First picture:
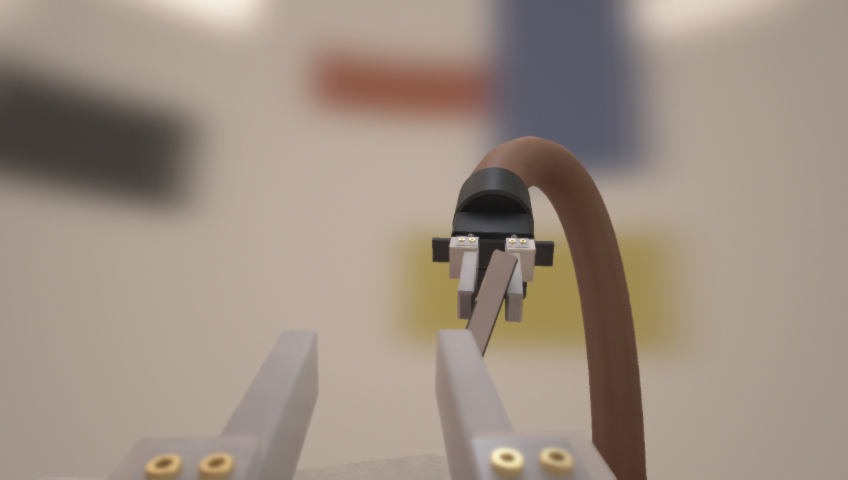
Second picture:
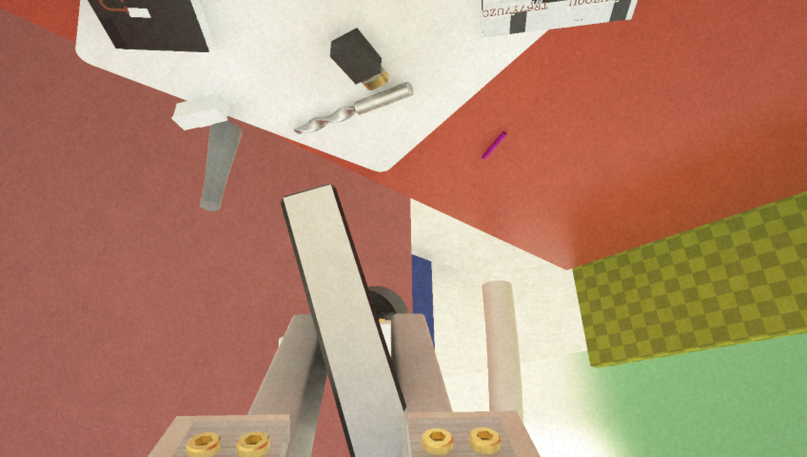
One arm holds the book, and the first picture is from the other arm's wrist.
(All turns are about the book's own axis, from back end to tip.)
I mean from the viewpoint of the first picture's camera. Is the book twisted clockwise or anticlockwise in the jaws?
Clockwise
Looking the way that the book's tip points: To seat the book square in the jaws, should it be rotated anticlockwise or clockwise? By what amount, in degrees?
18 degrees clockwise
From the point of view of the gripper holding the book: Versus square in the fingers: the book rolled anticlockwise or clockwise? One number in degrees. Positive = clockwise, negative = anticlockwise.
-18
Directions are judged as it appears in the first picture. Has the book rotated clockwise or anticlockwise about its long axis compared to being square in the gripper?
Clockwise
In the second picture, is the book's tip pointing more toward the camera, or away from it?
Away
